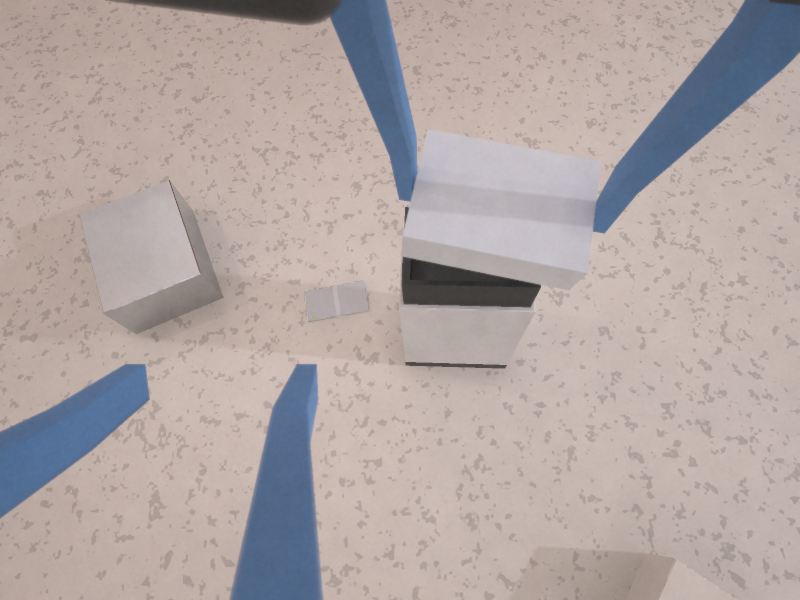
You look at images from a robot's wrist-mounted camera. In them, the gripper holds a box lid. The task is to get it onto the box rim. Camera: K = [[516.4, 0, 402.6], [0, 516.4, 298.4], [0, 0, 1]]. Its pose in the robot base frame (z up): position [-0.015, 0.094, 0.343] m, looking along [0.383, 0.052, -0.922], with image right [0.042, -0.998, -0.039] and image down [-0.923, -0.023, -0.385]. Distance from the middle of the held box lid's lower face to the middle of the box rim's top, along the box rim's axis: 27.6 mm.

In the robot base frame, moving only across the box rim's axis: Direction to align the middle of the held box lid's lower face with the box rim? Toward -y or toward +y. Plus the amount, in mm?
+y, 6.7 mm
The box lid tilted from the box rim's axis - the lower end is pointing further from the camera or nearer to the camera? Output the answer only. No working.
further
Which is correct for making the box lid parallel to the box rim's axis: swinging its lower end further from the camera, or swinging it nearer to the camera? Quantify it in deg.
nearer, 6°
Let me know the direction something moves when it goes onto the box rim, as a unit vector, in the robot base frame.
[0.00, 0.00, -1.00]
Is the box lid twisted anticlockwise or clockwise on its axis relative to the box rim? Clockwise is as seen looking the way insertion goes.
clockwise
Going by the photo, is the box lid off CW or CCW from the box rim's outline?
It's off 10° CW.
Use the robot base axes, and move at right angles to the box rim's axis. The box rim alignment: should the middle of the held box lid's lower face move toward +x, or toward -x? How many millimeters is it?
+x, 4.7 mm
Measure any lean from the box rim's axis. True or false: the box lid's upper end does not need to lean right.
true
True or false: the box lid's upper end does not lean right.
false
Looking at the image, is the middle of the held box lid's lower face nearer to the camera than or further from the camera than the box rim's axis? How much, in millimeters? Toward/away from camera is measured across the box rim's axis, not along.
nearer, 3.4 mm
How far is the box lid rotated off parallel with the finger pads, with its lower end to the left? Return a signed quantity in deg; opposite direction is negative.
4
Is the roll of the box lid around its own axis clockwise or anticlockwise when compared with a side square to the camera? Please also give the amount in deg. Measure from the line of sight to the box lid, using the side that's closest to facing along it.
anticlockwise, 11°
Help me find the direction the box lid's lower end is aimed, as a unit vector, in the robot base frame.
[0.11, 0.05, -0.99]
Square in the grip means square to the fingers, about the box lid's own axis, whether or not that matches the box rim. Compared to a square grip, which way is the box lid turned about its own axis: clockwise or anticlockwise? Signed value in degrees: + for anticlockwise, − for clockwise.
0
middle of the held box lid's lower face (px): [494, 222]
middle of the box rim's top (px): [470, 245]
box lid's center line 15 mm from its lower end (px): [501, 204]
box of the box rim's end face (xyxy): [401, 207, 540, 287]
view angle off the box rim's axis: 29°
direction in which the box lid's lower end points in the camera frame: [0.00, 0.28, 0.96]
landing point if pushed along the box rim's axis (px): [486, 255]
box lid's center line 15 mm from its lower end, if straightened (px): [499, 199]
